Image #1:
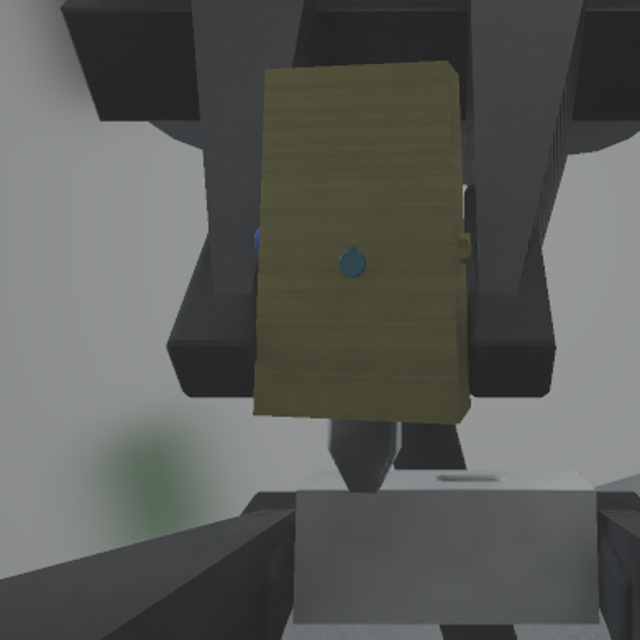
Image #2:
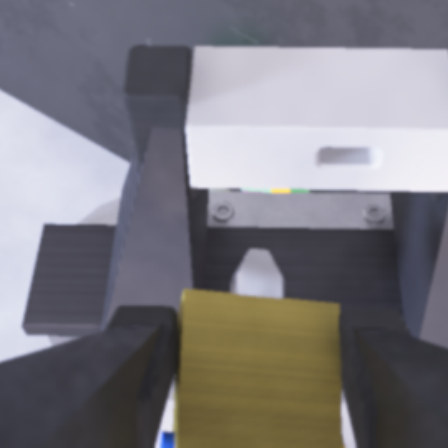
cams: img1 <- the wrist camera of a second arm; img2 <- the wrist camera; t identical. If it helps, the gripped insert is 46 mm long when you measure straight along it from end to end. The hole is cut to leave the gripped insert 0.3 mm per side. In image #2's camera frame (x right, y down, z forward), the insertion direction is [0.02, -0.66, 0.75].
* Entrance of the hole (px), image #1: (470, 478)
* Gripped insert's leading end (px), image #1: (364, 490)
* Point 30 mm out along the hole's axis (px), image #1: (469, 256)
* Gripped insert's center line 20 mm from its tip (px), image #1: (364, 307)
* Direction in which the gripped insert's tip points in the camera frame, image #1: [0.00, 1.00, -0.01]
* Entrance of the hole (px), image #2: (348, 158)
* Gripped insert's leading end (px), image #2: (258, 251)
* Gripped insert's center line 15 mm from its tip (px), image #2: (257, 351)
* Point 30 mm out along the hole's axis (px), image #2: (370, 374)
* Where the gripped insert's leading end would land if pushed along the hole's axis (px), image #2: (258, 238)
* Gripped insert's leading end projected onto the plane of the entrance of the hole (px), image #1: (364, 512)
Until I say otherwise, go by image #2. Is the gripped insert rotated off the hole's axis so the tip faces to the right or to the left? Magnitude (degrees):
1 degree right
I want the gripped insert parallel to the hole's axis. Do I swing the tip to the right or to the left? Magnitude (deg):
1 degree left
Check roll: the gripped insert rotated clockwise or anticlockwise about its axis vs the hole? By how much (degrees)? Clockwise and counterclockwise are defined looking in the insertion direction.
11 degrees clockwise
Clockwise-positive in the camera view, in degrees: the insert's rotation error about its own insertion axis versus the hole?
11°
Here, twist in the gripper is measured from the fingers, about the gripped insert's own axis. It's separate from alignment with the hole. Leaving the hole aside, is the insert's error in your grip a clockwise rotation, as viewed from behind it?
Yes
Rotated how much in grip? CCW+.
-11°
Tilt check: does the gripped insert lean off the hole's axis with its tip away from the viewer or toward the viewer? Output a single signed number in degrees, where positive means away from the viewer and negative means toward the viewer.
-7
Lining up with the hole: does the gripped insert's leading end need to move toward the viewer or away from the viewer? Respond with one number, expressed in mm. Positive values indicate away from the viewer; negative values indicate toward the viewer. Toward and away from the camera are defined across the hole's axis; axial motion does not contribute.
-18.7
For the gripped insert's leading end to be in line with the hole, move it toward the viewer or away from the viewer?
Toward
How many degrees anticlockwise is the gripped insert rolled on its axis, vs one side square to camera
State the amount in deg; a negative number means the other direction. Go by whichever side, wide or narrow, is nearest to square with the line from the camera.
-11
